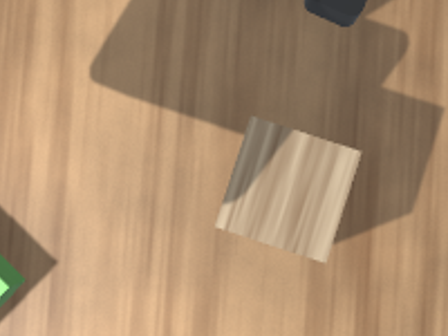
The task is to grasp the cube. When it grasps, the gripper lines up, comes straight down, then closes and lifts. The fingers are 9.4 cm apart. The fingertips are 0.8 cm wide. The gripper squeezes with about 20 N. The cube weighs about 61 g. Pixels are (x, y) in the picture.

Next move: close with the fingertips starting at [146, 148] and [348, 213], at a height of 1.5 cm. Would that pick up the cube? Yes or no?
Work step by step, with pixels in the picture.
Way in: clear.
The fingers overlap it by 3.1 cm from their tips.
Width at the pads: 4.5 cm
Once gripped, the pads press on it head-on.
Weight: about 61 g
Center of mass: [285, 188], 0.2 cm horizontally from the middle of where it's gripped
The pads can hold that.
Answer: Yes
